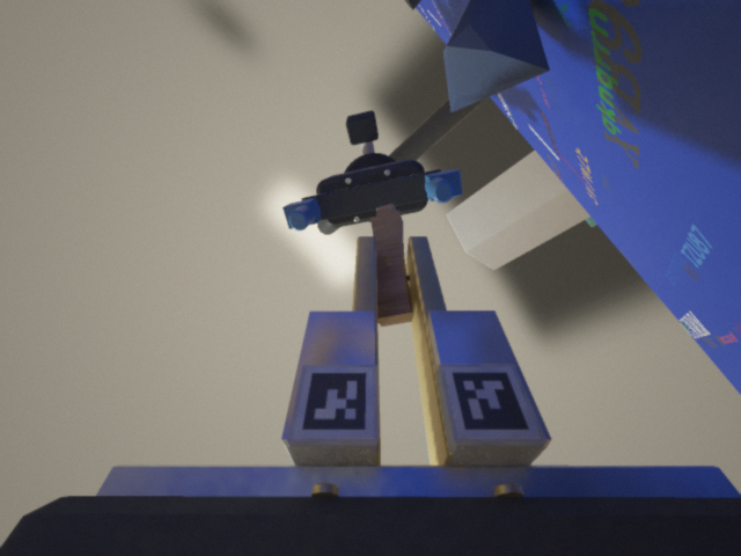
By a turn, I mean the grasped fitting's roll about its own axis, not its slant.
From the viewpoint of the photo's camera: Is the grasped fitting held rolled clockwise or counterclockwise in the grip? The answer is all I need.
counterclockwise

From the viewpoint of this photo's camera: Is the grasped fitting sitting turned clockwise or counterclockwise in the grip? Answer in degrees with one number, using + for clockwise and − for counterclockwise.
-19

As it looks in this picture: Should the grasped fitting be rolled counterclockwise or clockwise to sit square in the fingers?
clockwise

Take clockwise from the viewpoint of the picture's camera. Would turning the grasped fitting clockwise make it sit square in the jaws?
yes
